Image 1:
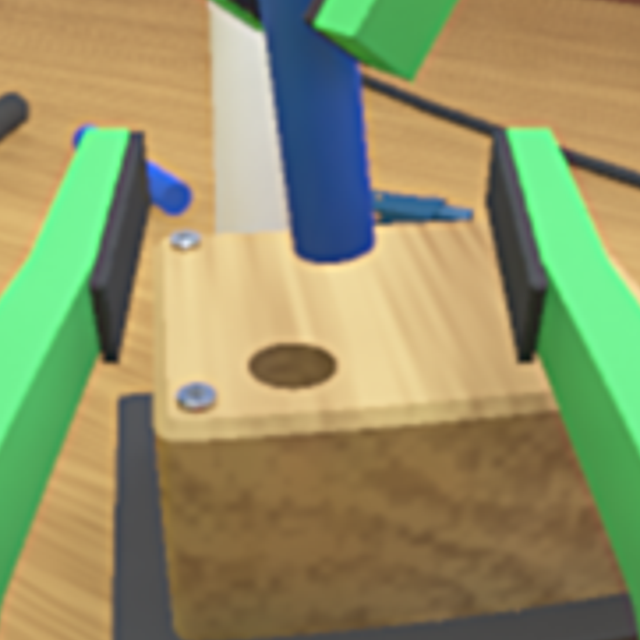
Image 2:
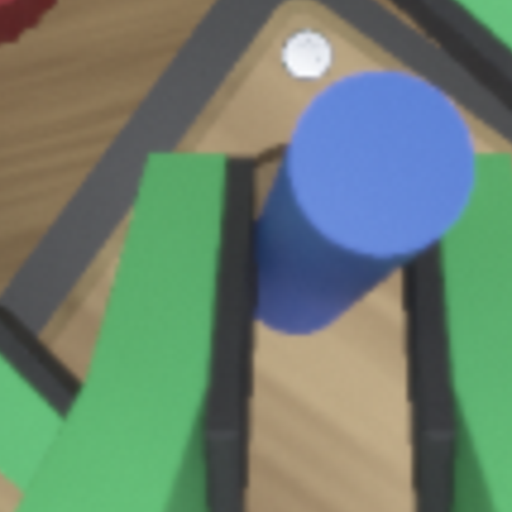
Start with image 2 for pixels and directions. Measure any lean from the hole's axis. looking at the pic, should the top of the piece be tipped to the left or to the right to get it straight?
left

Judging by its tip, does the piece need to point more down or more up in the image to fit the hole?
up

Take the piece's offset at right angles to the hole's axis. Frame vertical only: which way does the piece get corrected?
Toward the top

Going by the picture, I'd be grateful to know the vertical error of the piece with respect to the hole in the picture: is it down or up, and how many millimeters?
Down, 7.6 mm
